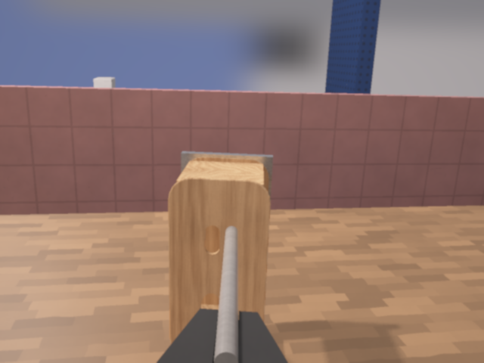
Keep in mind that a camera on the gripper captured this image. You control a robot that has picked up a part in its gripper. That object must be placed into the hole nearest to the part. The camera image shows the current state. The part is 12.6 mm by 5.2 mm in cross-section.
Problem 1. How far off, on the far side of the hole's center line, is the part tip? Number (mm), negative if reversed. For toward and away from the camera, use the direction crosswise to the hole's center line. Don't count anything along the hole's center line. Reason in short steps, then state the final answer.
Tip at (231, 240), hole at (212, 240)
Gap along the axis ≈ 16.8 mm
Pushed straight in, it lands at (233, 225)
Its miss has a component of 18.2 px towards the camera
Scale that way ≈ 2.04 px/mm
Offset = 18.2 / 2.04 = 8.9 mm
Final answer: -8.9
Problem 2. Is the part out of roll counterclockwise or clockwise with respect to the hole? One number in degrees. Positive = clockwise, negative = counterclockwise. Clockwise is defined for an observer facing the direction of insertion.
2
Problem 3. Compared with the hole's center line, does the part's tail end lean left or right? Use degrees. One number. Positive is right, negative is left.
2
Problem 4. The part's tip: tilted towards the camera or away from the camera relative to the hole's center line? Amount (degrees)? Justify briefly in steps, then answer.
Tip at (231, 240)
50 mm back along its center line: (228, 292)
If it were straight, that would be at (220, 304)
The difference has a component of 12.9 px towards the camera
At about 2.88 px/mm, that's 12.9 / 2.88 = 4.5 mm
Its tail end leans asin(4.5 / 50) = 5° that way, so its tip points away from the camera
Final answer: 5 degrees away
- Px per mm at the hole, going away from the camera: 2.0
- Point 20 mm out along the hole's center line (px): (207, 259)
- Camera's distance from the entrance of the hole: 20.7 cm
